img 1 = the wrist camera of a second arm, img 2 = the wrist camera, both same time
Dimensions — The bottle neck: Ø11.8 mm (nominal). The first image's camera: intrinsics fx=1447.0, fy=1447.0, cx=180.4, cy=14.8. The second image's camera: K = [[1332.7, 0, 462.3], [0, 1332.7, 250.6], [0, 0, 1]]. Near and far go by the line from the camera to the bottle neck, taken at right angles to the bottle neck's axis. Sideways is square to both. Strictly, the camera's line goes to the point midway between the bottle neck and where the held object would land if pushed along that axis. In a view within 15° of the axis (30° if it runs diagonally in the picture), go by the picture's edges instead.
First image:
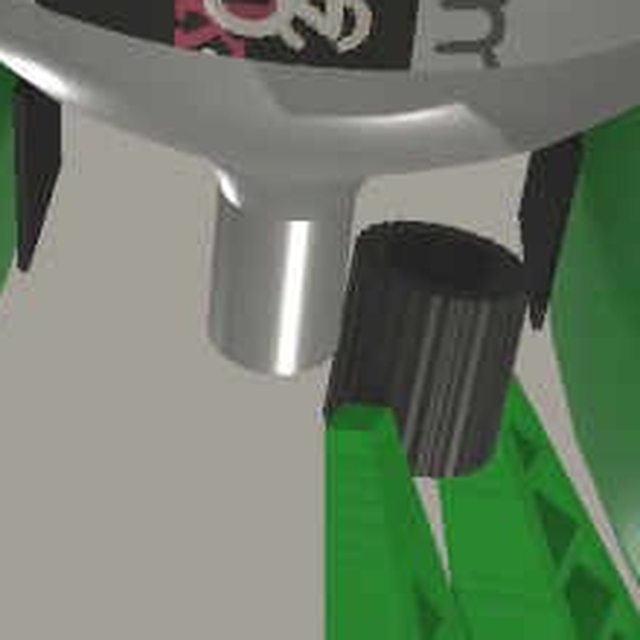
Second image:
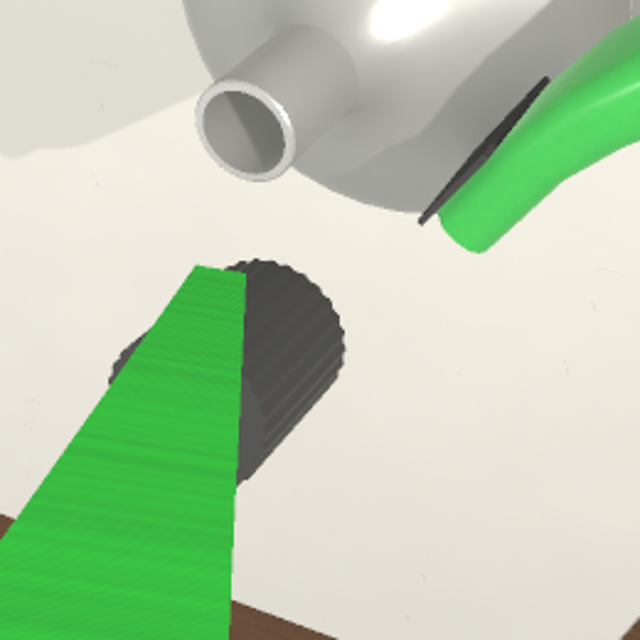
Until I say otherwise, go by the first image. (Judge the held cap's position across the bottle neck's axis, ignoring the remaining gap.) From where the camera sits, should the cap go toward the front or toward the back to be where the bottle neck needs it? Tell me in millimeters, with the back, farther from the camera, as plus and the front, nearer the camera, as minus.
-19 mm
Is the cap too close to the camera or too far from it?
Too far
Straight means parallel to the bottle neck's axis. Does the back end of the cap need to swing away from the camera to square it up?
Yes
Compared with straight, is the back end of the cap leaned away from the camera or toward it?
Toward the camera
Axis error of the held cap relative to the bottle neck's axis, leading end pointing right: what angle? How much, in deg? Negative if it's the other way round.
+3
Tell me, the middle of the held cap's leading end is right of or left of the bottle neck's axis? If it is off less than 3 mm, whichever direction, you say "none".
Right
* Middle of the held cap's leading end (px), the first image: (443, 259)
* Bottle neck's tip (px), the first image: (272, 334)
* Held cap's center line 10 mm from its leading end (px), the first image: (424, 346)
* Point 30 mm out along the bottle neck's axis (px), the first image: (248, 584)
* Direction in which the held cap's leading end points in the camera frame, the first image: [0.14, -0.95, -0.28]
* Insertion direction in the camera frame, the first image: [0.05, -0.91, -0.41]
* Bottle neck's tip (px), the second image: (243, 133)
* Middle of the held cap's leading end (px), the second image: (272, 332)
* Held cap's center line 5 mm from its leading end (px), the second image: (252, 351)
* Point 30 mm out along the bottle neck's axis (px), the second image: (76, 283)
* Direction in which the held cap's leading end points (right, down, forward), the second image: [0.32, -0.37, 0.87]
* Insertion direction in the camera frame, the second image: [0.36, -0.51, 0.79]
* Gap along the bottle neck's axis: 2 mm
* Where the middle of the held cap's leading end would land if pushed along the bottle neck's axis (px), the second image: (279, 324)
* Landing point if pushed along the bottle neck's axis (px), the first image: (445, 245)
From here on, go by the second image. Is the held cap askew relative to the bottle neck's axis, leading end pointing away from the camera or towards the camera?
Away
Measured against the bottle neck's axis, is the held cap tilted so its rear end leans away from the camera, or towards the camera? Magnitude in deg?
8 degrees towards
